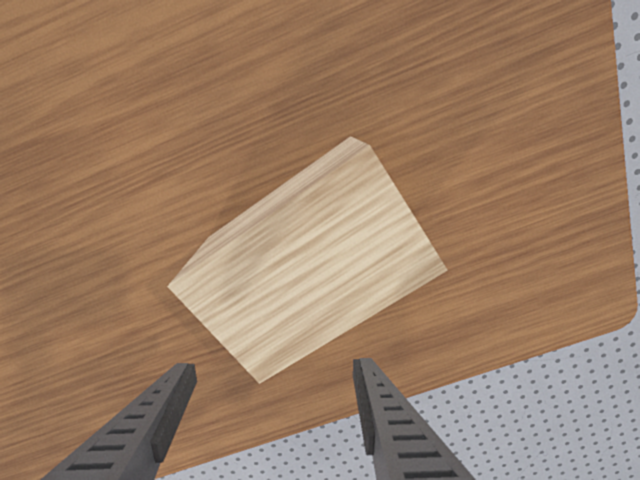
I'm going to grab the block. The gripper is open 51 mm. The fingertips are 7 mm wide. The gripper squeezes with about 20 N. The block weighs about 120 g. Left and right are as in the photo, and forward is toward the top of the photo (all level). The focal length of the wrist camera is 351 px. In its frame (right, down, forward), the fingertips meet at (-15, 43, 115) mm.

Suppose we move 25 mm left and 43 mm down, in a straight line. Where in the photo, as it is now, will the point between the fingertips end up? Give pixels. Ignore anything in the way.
(227, 304)

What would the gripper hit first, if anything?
The block

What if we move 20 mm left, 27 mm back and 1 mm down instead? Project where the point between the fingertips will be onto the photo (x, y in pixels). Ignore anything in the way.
(220, 431)

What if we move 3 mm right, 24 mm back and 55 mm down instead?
(293, 334)

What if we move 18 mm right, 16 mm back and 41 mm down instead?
(324, 336)

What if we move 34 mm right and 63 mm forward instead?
(392, 176)

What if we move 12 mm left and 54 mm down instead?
(259, 292)

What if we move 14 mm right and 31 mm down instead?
(317, 318)
